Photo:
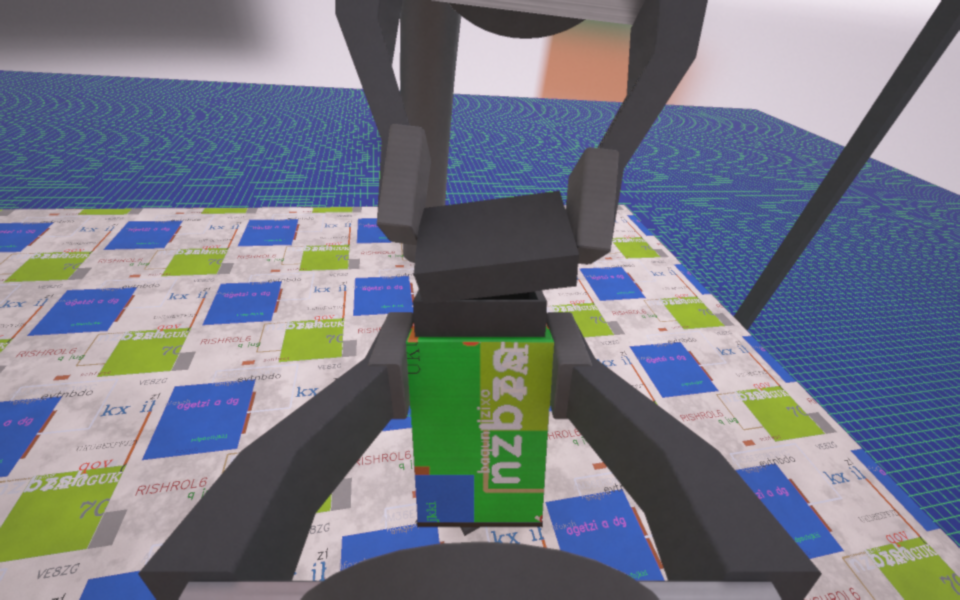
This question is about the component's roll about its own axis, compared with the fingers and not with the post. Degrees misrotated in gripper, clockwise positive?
-6°
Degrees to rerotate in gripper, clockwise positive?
+6°
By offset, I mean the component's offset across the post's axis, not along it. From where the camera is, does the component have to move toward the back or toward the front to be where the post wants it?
back
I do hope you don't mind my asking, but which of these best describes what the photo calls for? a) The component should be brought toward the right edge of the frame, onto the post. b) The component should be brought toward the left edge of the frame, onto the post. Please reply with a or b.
b
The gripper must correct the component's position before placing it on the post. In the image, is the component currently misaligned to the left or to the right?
To the right
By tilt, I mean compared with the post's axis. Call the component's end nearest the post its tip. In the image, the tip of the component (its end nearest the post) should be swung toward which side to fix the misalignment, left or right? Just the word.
left
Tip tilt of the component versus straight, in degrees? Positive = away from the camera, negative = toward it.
+29°
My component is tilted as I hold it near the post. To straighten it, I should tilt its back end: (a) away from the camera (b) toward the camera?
a
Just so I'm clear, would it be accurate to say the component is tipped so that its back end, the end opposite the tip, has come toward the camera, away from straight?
Yes
